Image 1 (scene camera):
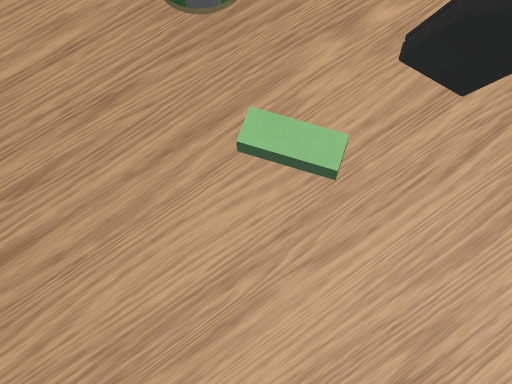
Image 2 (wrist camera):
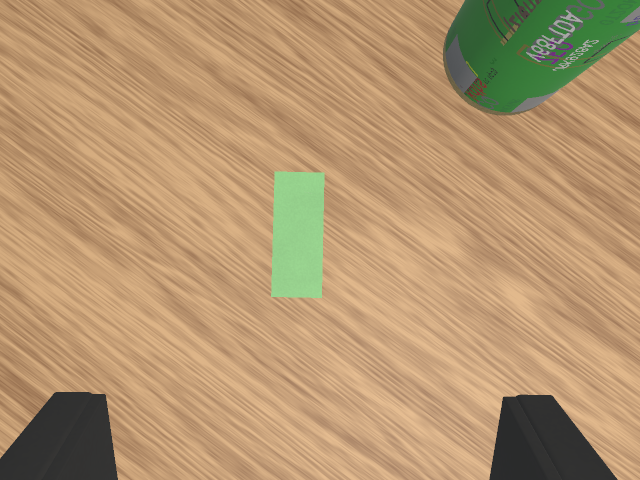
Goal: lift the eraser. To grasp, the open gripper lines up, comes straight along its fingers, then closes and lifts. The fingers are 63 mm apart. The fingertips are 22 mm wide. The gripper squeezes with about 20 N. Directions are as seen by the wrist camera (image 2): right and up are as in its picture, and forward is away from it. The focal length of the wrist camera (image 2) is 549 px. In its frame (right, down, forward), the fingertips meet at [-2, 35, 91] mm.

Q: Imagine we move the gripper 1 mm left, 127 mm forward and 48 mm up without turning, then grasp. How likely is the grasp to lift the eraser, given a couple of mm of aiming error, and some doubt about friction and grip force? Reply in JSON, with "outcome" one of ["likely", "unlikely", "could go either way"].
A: {"outcome": "could go either way"}
